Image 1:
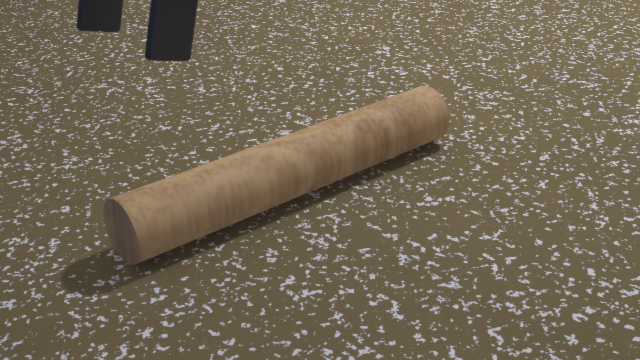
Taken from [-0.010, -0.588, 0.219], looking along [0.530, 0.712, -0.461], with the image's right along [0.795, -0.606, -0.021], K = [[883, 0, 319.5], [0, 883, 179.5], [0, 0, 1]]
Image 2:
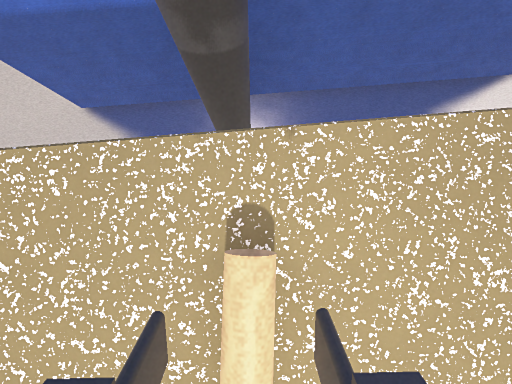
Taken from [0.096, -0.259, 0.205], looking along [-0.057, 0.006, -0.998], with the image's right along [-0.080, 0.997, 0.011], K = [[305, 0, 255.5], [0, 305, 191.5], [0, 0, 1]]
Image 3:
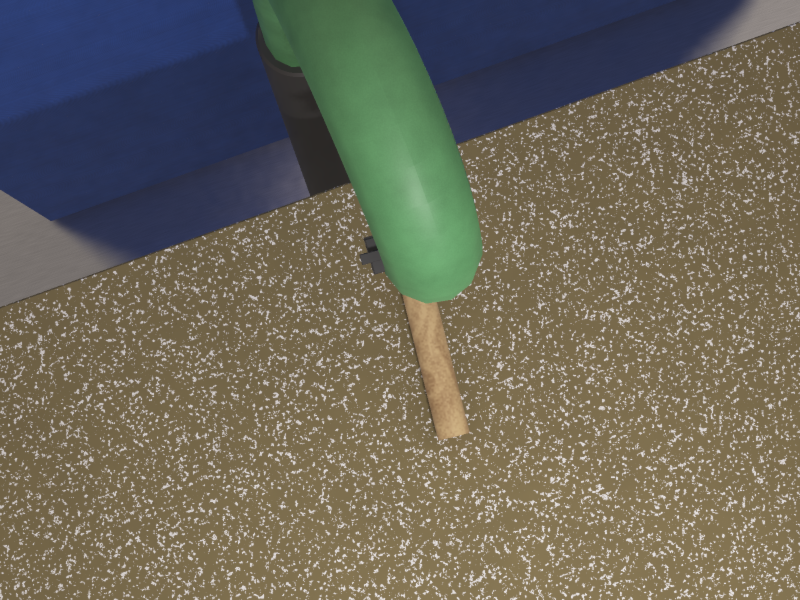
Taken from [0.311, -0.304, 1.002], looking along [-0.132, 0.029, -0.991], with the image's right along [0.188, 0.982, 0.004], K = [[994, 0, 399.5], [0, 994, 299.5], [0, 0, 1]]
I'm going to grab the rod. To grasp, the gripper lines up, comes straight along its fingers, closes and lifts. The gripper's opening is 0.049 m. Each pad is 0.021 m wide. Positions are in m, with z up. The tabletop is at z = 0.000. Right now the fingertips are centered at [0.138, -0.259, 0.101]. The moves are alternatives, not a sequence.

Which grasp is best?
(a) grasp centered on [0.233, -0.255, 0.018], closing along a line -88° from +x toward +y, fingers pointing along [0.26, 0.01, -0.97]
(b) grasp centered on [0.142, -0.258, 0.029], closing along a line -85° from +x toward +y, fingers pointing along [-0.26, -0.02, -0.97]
(a)
